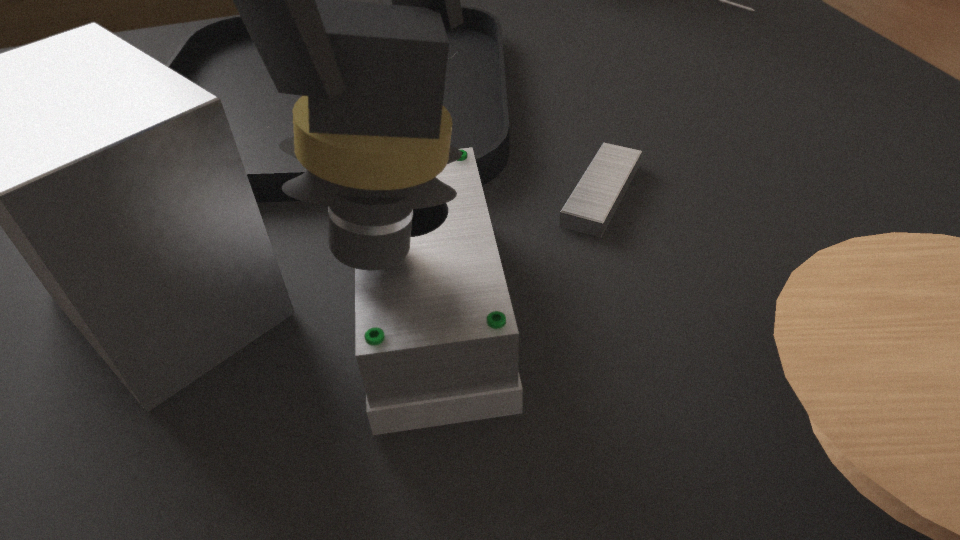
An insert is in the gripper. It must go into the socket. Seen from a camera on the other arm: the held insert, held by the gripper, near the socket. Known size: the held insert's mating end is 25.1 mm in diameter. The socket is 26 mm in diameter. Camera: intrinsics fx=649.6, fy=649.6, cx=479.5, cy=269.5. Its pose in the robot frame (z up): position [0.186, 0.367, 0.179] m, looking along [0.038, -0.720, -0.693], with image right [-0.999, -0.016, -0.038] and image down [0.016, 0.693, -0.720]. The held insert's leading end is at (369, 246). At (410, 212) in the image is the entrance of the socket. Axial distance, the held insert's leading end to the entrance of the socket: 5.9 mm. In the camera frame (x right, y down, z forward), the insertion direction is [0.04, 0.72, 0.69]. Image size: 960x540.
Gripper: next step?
Swing the insert's upper end 11° left and 3° to the near side, pivoting on its tip. Shift the insert 15.2 mm right and 21.0 mm to the far side. Then guide it straight in.

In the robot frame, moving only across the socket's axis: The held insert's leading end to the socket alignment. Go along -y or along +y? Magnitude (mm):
23.8 mm -y

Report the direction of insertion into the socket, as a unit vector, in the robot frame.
[0.00, 0.00, -1.00]

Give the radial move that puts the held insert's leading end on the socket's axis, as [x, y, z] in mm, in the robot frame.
[-10.1, -23.8, 0.0]

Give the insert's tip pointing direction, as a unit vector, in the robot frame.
[0.17, 0.10, -0.98]

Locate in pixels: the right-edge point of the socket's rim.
(447, 206)

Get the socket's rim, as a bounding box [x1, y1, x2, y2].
[373, 190, 448, 237]

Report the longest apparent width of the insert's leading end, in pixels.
77

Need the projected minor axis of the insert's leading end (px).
45

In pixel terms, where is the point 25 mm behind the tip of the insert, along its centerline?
(372, 177)

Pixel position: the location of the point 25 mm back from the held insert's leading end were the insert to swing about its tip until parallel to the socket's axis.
(356, 181)

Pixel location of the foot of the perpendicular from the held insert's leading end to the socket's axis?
(409, 199)

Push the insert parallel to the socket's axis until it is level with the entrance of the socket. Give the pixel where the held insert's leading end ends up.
(372, 260)

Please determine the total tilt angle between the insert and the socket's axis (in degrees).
11
